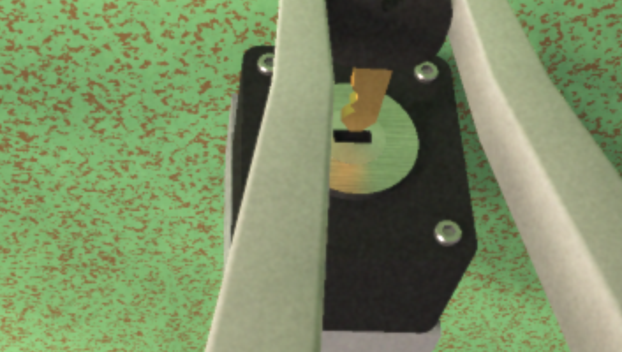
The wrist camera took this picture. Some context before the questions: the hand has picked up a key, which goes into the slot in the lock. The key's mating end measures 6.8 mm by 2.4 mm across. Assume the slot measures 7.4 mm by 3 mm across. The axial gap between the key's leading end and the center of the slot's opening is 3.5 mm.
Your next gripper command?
It's lined up and straight, so slide it straight in.
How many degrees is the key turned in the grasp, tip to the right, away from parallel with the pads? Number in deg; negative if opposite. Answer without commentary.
-5
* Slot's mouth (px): (352,136)
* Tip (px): (354,125)
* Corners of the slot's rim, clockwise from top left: (332,129), (371,130), (372,143), (333,142)
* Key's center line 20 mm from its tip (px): (374,58)
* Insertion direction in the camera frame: [-0.10, 0.59, 0.80]
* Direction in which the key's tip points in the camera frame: [-0.10, 0.59, 0.80]
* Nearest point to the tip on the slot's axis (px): (355,125)
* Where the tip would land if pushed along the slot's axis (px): (351,136)
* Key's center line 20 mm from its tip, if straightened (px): (373,58)
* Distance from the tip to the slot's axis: 0.1 mm
